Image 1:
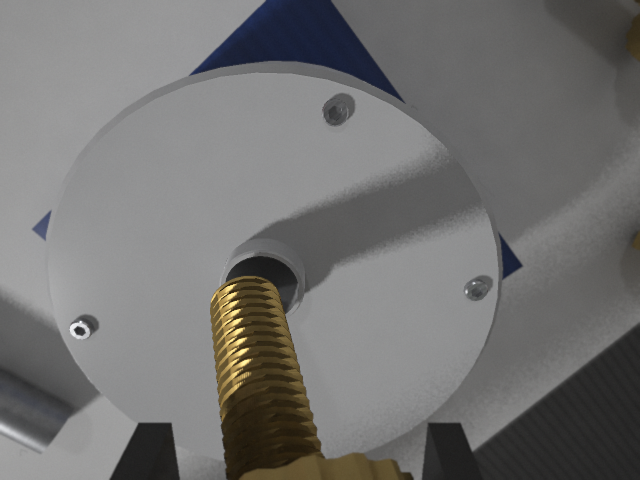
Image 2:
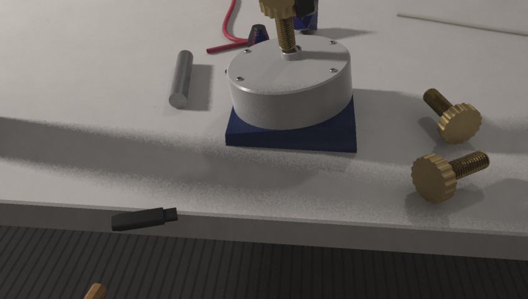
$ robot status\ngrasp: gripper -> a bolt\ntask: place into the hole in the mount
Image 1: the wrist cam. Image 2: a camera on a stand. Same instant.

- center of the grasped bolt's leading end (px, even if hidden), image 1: (245, 301)
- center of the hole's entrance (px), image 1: (261, 289)
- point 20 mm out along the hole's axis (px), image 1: (251, 341)
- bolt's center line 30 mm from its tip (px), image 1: (267, 419)
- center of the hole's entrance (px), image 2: (291, 49)
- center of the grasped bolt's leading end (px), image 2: (287, 45)
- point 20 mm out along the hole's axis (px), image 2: (288, 29)
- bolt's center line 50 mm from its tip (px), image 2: (281, 2)
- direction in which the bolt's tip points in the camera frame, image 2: [0.14, 0.56, 0.82]
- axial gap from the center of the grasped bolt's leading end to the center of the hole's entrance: 3.9 mm
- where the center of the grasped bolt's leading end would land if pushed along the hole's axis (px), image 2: (287, 48)
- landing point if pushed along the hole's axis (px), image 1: (247, 292)

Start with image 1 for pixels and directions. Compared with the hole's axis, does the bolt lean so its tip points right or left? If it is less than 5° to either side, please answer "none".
left

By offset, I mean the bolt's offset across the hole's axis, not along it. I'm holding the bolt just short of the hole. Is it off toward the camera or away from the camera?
It's off away from the camera.

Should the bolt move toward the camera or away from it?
toward

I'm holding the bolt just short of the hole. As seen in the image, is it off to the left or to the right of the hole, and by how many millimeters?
To the left, 3.1 mm

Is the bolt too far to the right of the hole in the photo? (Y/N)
N

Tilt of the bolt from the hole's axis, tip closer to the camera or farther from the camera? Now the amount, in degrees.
closer, 9°

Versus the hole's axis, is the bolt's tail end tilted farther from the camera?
yes

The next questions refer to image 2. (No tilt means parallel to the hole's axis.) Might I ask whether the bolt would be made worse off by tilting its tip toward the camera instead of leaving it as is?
No
